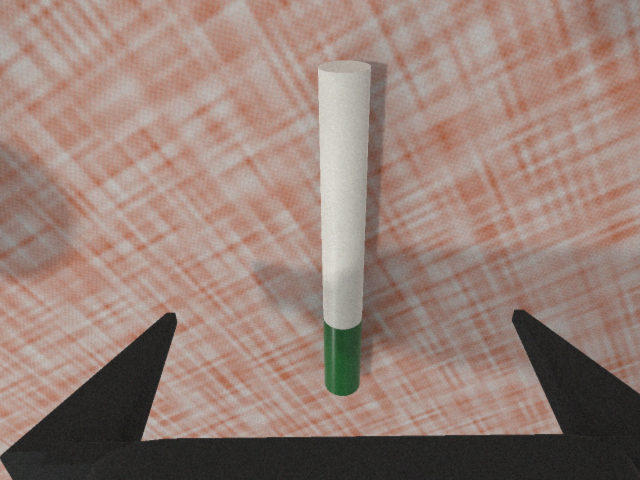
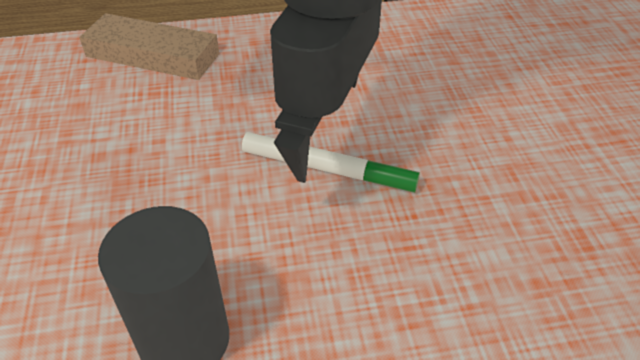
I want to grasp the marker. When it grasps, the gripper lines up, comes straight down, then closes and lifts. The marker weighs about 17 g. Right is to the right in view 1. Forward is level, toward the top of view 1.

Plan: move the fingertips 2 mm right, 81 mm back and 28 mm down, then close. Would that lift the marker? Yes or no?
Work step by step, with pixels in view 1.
Open fingertips: [222, 408] and [458, 406]
Their height above the table: 14 mm
Way in: clear.
Between the pads: nothing. They close 8 mm to the side of it.
Answer: No
